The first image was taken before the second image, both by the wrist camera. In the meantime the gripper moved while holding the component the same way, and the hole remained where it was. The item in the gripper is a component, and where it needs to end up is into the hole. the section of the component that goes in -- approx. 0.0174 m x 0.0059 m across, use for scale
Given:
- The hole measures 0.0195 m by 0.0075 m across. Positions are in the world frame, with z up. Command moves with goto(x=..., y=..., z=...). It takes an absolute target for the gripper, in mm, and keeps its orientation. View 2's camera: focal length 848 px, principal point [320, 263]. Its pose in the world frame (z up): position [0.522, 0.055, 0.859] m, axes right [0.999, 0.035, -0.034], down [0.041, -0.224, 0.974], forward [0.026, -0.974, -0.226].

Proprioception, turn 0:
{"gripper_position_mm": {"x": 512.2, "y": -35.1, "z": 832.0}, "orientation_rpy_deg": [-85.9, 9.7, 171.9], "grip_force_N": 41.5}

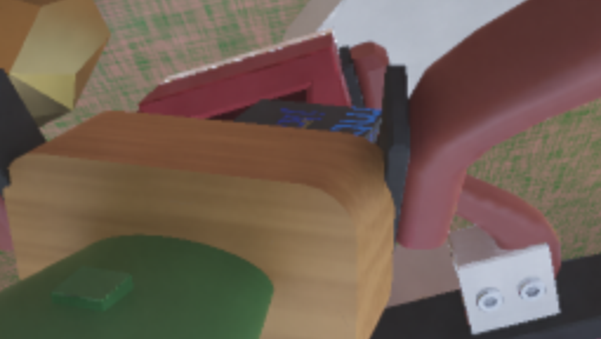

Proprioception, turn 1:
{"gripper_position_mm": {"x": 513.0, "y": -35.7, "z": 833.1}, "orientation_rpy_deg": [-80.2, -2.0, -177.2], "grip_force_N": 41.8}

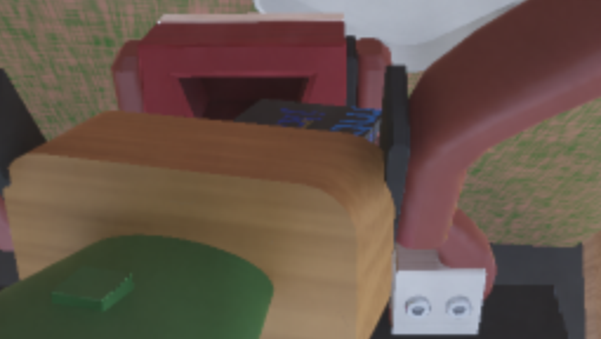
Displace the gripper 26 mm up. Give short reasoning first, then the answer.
Now at {"x": 513.0, "y": -35.7, "z": 833.1}
Move by {"x": 0.0, "y": 0.0, "z": 26.0}
x: 513.0 + 0.0 = 513.0
y: -35.7 + 0.0 = -35.7
z: 833.1 + 26.0 = 859.1
=> goto(x=513.0, y=-35.7, z=859.1)
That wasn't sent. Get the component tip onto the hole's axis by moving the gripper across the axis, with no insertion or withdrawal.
goto(x=501.1, y=-36.9, z=834.2)
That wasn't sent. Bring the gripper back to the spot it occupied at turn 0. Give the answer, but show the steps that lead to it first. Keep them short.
Now at {"x": 513.0, "y": -35.7, "z": 833.1}
Move by {"x": -0.8, "y": 0.6, "z": -1.1}
x: 513.0 - 0.8 = 512.2
y: -35.7 + 0.6 = -35.1
z: 833.1 - 1.1 = 832.0
=> goto(x=512.2, y=-35.1, z=832.0)
